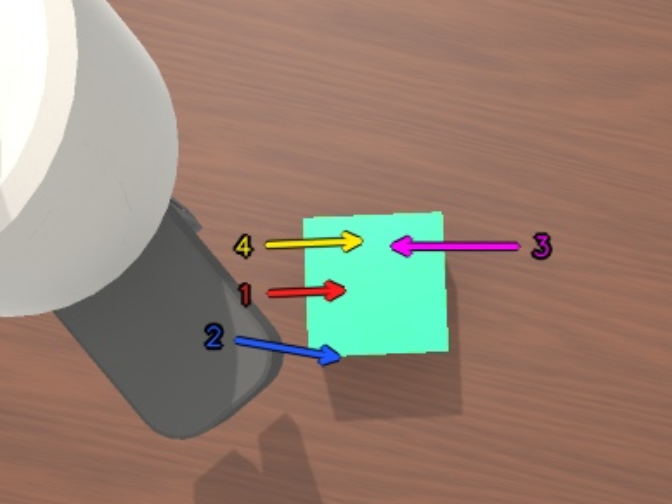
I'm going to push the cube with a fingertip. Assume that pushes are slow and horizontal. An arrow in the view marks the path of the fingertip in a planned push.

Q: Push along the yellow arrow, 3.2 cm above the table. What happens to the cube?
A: It slides, and turns clockwise by about 30° (seen from above).
